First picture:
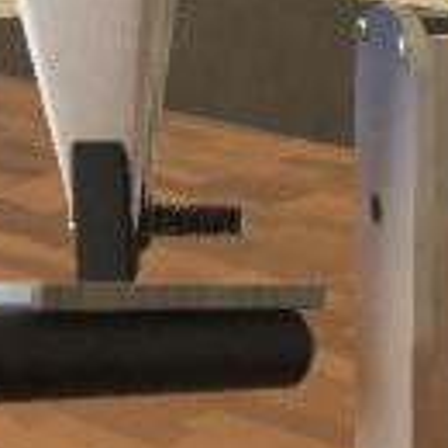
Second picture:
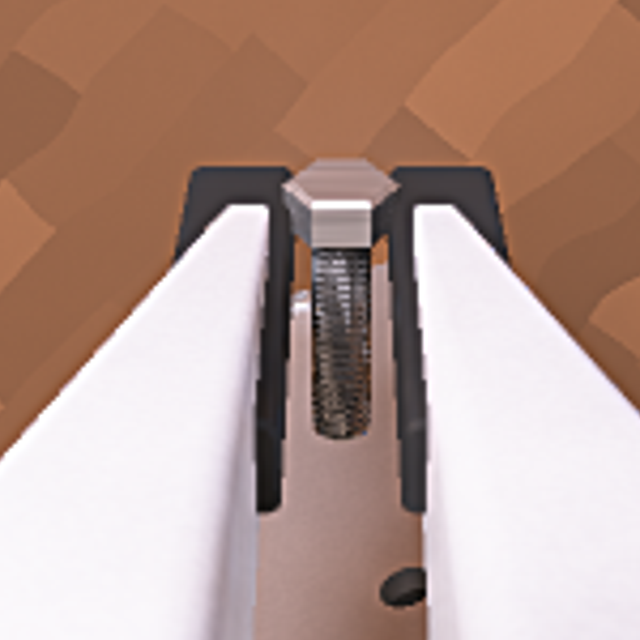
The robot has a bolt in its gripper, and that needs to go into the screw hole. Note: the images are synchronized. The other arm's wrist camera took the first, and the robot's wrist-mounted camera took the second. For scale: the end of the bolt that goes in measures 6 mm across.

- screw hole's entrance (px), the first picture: (376, 209)
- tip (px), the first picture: (243, 220)
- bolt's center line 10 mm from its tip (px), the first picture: (183, 220)
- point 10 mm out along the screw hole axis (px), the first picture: (321, 213)
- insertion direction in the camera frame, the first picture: [0.91, -0.10, 0.40]
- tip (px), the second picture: (341, 425)
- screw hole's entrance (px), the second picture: (406, 586)
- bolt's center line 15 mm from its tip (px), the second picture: (341, 301)
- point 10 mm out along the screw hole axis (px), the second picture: (380, 523)
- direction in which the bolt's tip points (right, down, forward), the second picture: [0.00, 0.93, 0.38]
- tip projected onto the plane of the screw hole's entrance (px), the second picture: (407, 586)
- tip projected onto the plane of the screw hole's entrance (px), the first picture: (375, 209)

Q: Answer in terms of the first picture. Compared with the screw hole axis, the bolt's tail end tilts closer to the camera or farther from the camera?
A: farther

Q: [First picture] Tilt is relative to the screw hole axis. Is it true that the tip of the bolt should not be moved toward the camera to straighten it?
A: Yes

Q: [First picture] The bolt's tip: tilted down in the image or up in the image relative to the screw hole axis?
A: down

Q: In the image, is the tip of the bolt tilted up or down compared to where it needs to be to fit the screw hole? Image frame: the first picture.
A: down

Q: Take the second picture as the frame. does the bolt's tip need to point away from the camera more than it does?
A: no
